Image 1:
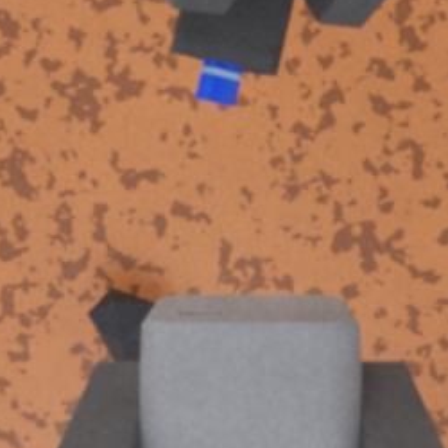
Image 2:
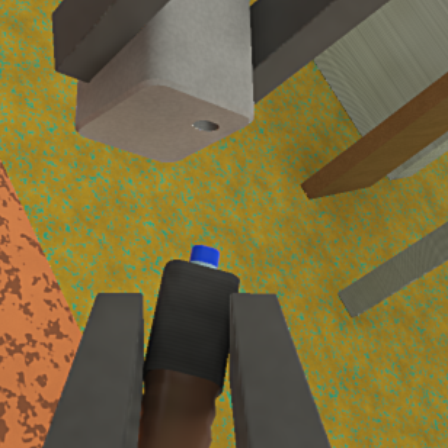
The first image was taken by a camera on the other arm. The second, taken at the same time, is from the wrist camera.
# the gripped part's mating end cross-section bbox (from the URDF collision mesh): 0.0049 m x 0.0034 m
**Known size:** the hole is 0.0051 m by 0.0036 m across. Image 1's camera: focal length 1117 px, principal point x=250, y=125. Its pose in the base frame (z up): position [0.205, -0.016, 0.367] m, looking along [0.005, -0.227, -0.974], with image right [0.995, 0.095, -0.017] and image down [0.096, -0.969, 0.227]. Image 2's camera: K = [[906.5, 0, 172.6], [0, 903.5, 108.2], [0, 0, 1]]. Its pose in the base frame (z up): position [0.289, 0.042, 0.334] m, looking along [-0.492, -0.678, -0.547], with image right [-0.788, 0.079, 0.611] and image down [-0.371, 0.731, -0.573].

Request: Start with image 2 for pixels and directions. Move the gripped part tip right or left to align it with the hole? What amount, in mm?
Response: 0 mm

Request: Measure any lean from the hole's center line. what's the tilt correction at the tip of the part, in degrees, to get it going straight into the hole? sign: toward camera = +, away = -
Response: +8.2°

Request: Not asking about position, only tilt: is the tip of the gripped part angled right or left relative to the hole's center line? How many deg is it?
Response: 9.9 degrees right

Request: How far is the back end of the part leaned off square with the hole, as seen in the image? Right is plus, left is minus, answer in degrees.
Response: -9.9°

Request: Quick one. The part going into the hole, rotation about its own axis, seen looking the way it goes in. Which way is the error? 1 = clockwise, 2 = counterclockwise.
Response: 2

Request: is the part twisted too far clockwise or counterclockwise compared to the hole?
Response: counterclockwise

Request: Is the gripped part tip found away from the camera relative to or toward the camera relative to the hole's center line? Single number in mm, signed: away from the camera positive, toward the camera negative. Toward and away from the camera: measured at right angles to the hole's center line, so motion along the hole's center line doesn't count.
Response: -2

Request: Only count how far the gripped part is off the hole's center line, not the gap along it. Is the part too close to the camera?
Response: Yes.

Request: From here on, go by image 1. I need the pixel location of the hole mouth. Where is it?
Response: x=200, y=313

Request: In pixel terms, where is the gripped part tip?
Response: x=214, y=102

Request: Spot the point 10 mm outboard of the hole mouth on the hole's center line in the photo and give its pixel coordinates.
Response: x=201, y=227

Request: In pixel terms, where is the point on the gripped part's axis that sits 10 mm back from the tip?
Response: x=234, y=18

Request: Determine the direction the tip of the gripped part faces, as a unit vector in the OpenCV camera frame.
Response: [-0.22, 0.97, -0.04]

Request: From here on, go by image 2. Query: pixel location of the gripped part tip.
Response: x=205, y=250

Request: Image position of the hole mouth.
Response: x=206, y=126

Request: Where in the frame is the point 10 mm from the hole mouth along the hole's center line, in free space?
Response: x=206, y=176

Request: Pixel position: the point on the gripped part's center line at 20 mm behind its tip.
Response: x=185, y=364

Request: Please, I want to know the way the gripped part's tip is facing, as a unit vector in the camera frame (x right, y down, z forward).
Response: [0.18, -0.80, 0.57]

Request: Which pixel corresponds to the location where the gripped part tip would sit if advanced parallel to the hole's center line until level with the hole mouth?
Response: x=204, y=120

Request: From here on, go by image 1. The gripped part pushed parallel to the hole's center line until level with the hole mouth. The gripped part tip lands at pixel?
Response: x=214, y=314

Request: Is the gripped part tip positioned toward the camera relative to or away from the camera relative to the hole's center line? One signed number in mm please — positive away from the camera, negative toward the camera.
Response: -2

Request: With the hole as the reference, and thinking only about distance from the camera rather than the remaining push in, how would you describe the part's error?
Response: Closer to the camera than the target
